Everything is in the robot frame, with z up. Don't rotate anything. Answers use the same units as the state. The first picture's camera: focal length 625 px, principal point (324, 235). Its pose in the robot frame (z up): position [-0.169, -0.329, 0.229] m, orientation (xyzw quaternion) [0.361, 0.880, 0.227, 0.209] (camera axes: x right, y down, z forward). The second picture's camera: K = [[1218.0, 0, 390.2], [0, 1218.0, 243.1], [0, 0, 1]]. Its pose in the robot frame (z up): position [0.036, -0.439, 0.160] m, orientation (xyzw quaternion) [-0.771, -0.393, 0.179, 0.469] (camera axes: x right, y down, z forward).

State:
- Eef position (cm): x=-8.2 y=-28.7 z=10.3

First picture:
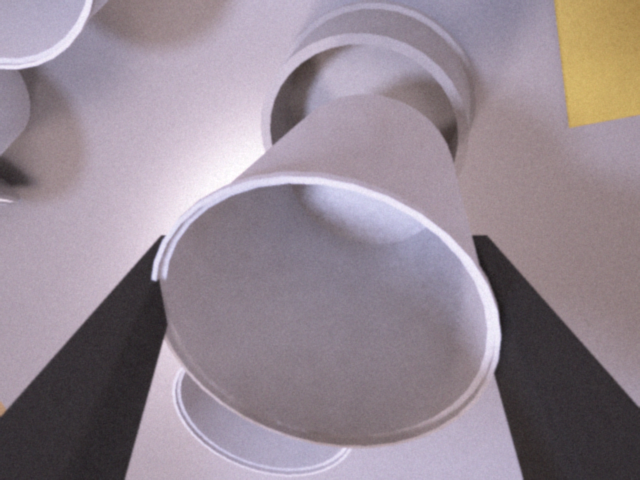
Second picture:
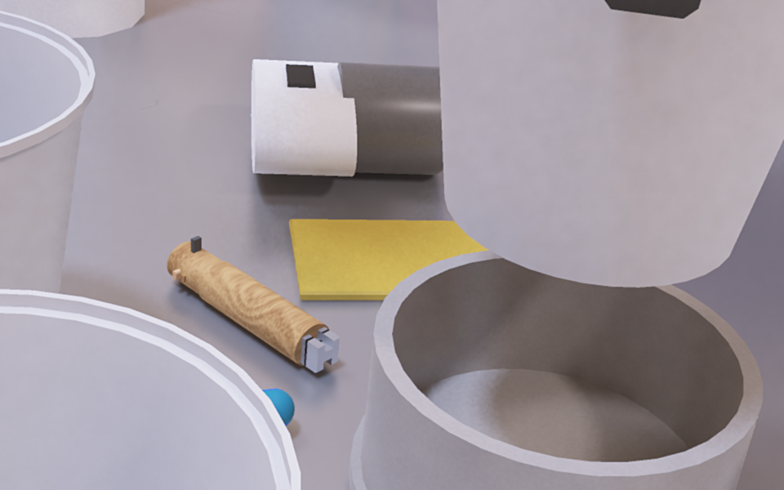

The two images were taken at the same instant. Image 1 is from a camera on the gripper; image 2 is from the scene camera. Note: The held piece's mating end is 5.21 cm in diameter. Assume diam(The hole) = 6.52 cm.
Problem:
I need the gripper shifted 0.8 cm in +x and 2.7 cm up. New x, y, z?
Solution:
x=-7.4 y=-28.7 z=13.0
